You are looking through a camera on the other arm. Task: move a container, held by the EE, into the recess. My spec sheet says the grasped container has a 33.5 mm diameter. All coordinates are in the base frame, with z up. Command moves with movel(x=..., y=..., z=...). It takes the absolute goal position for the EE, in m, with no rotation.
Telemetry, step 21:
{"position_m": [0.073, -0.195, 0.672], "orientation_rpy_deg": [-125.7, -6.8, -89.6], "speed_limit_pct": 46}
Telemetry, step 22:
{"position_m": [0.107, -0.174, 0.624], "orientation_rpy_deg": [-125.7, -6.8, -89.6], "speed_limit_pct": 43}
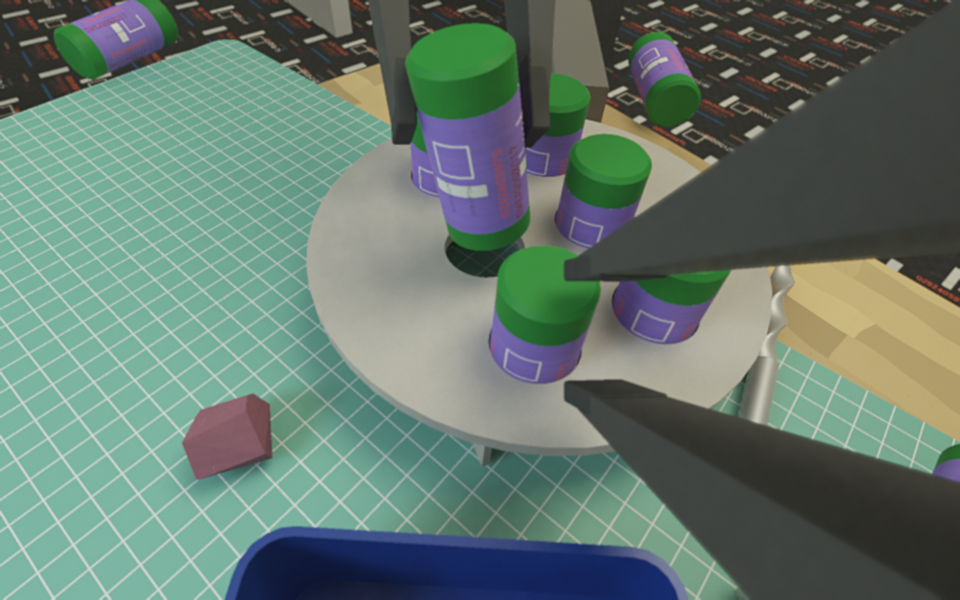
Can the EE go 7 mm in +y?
movel(x=0.107, y=-0.167, z=0.624)

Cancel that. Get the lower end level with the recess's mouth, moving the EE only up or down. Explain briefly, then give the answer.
Now at [0.107, -0.174, 0.624]
Move by [0.000, 0.000, -0.018]
x: 0.107 + 0.000 = 0.107
y: -0.174 + 0.000 = -0.174
z: 0.624 - 0.018 = 0.606
Final answer: movel(x=0.107, y=-0.174, z=0.606)

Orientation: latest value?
[-125.7, -6.8, -89.6]

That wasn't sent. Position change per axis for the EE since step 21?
[0.034, 0.021, -0.048]
